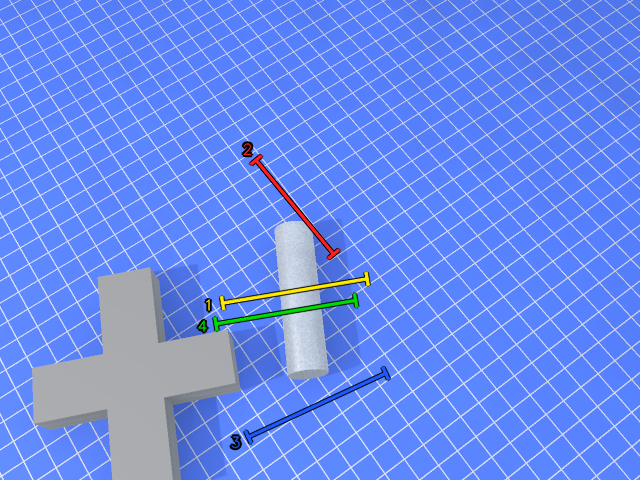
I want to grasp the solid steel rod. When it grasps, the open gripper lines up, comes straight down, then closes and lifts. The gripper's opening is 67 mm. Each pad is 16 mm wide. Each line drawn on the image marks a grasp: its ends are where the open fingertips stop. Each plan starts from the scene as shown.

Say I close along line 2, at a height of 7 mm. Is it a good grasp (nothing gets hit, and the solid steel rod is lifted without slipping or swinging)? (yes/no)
no

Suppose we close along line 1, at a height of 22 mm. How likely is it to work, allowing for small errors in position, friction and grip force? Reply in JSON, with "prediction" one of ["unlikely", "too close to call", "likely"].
{"prediction": "unlikely"}
